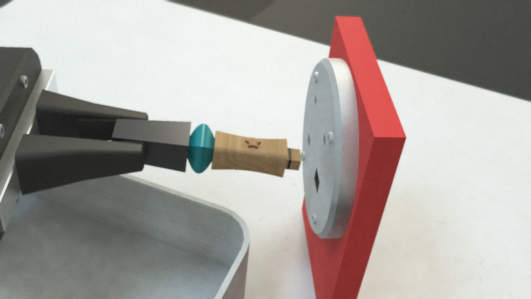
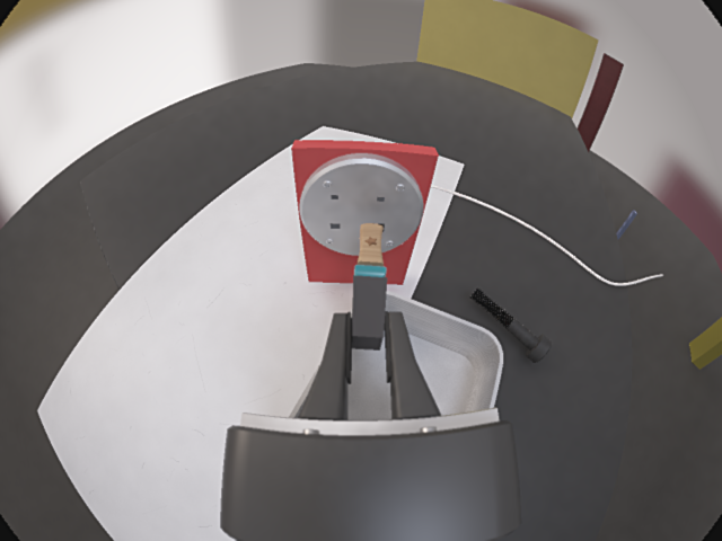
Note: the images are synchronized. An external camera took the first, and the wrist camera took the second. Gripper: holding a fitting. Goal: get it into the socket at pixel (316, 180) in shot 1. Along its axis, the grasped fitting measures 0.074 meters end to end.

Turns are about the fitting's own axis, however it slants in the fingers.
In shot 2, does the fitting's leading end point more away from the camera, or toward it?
away
